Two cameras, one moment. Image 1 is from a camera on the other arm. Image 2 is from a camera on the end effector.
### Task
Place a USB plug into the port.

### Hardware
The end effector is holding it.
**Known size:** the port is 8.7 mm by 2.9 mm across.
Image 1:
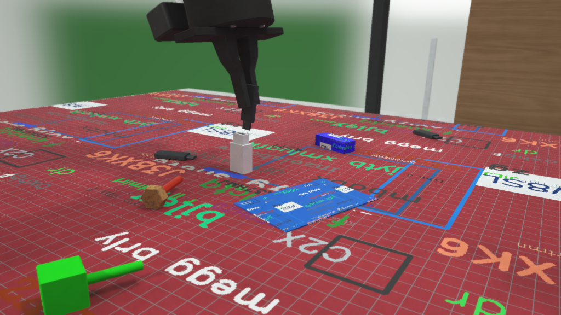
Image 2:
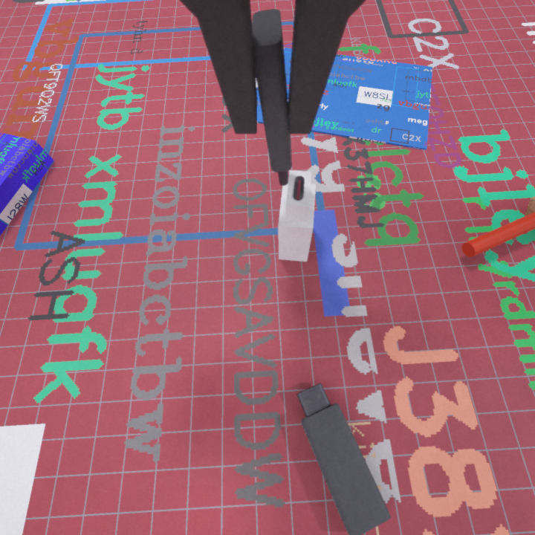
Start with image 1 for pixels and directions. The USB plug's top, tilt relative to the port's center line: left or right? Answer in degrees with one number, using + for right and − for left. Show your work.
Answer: Tip at (246, 129)
30 mm back along its center line: (250, 93)
If it were straight, that would be at (246, 92)
The difference has a component of 4.5 px right
At about 1.25 px/mm, that's 4.5 / 1.25 = 3.6 mm
Its top leans asin(3.6 / 30) = 7° that way, so its tip points left
Answer: 7
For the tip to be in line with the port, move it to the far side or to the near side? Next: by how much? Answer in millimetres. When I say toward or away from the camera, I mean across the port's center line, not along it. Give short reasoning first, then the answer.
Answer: Image 1: tip at (246, 129), port at (240, 133)
Image 2: tip at (283, 175), port at (298, 187)
Let g be the gap along the axis, d the offset away from image 1's camera, and s the offset to the right in image 1
s ≈ 4.5 mm
In image 1 it looks 3.3 mm out along the axis: 0.97 g + 0.22 d = 3.3
In image 2 it looks 3.2 mm out along the axis: 0.61 g - 0.57 d + 0.55 s = 3.2
Solving: g = 3.0 mm, d = 1.9 mm
Answer: 1.9 mm to the near side
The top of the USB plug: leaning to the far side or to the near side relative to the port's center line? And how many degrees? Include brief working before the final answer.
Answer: If it were straight, the USB plug would be seen about 78° from end-on
It's seen about 79° from end-on
Its top leans 79 - 78 = 1° to the far side, so its tip points to the near side
Answer: 1° to the far side
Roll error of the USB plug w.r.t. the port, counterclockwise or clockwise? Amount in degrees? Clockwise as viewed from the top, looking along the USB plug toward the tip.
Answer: 6° counterclockwise
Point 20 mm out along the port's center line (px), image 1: (240, 109)
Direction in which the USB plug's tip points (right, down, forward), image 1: [-0.14, 0.96, 0.25]
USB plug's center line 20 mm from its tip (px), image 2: (276, 110)
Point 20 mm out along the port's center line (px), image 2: (303, 132)
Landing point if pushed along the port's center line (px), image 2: (283, 182)
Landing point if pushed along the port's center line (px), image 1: (246, 133)
